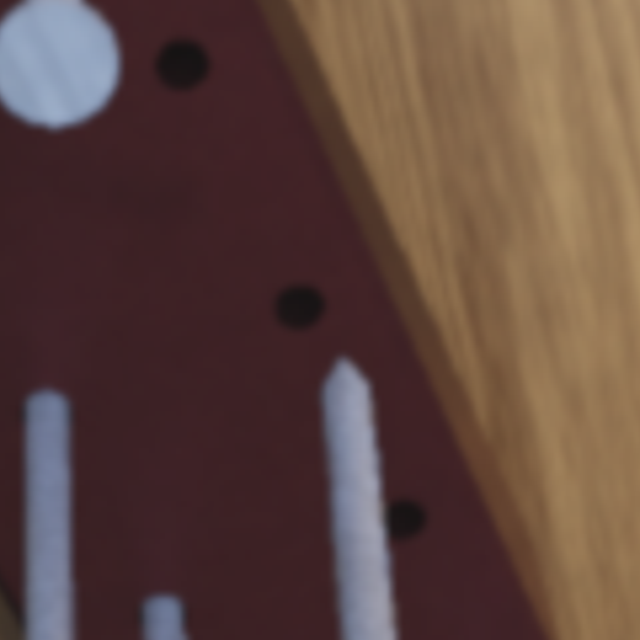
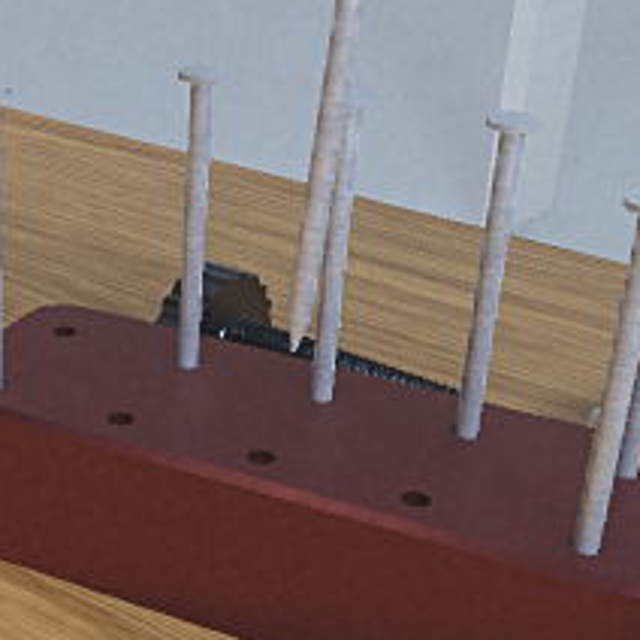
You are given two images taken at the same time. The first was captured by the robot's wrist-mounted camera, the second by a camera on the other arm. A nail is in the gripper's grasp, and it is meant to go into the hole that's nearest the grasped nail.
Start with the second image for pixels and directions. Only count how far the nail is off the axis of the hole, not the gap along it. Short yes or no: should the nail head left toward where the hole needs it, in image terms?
Yes
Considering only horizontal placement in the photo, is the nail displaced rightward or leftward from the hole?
It's displaced rightward.
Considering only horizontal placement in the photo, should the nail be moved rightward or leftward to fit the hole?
It should be moved leftward.
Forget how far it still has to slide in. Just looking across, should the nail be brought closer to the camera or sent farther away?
farther away
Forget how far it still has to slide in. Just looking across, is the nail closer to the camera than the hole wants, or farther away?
closer
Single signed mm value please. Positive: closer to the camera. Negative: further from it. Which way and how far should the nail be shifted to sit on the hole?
-5.9
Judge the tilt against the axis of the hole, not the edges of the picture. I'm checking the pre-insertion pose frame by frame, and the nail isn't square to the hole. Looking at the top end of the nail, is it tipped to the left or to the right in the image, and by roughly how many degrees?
To the right, about 4°
